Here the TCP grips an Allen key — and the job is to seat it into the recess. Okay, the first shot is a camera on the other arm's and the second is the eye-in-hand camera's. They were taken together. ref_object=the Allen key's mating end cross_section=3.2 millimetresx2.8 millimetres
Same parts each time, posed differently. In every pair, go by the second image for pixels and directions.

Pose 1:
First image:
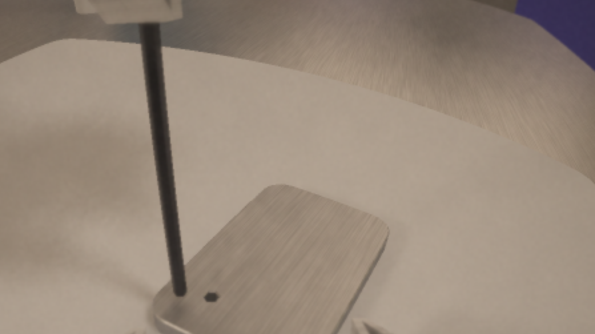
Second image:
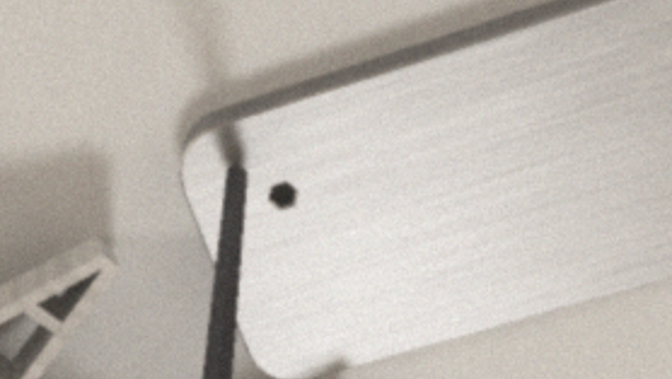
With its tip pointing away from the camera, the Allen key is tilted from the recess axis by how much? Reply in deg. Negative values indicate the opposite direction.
0

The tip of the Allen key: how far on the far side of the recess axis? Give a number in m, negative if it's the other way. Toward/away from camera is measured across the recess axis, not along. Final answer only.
-0.0040

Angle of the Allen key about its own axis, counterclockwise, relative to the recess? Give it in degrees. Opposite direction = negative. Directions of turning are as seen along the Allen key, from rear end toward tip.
3

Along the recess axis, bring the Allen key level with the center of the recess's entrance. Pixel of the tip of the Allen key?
[236, 168]

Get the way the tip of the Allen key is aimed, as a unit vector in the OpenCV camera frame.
[0.00, -0.61, 0.79]

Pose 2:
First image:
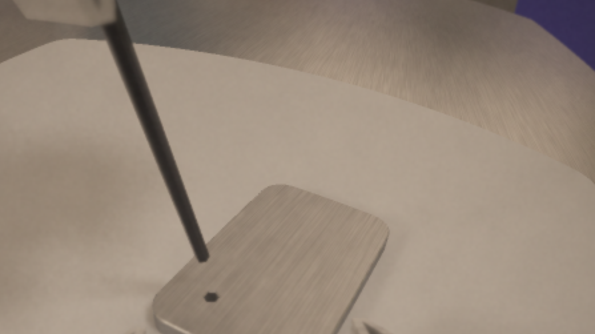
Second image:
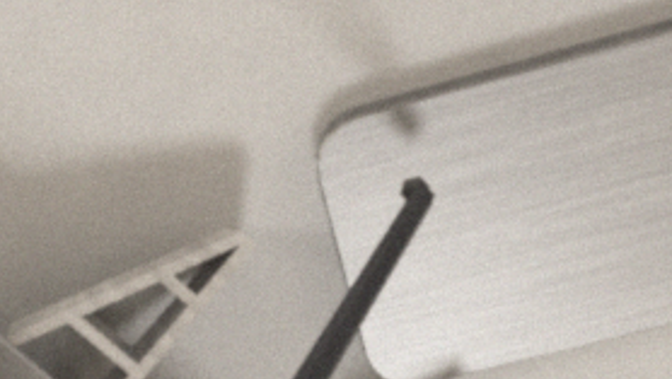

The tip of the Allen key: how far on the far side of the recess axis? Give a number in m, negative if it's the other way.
-0.0024

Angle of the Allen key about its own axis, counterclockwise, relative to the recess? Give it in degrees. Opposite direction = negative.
2

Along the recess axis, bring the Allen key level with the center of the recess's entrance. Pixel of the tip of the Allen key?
[416, 172]

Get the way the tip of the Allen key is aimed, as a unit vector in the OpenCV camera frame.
[0.32, -0.56, 0.76]

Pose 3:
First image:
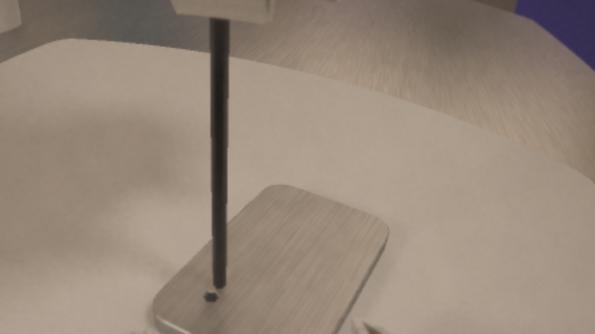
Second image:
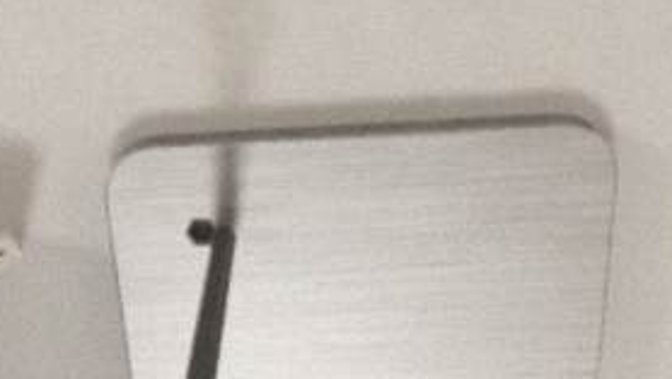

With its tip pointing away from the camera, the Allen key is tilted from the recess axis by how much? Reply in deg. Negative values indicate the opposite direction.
0

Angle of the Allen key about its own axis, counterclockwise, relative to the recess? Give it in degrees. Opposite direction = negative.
0

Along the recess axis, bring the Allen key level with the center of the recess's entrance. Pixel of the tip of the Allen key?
[225, 233]

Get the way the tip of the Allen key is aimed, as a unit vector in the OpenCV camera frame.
[0.00, -0.50, 0.86]

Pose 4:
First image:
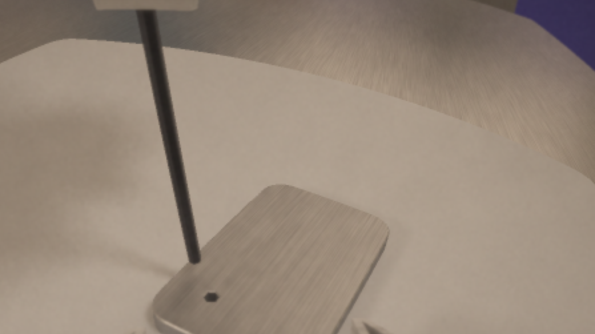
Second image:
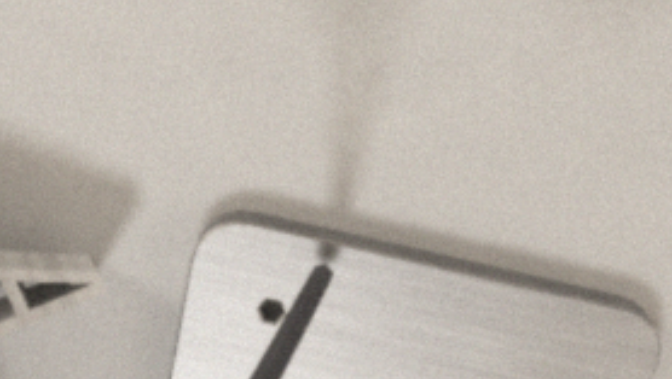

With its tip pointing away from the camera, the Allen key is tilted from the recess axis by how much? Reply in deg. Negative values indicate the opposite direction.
3

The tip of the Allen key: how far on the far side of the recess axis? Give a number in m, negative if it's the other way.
-0.0077

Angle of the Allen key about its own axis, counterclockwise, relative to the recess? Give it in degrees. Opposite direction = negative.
23

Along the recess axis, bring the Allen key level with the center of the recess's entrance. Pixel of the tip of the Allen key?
[323, 266]

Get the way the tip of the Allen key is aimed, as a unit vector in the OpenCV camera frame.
[0.18, -0.42, 0.89]
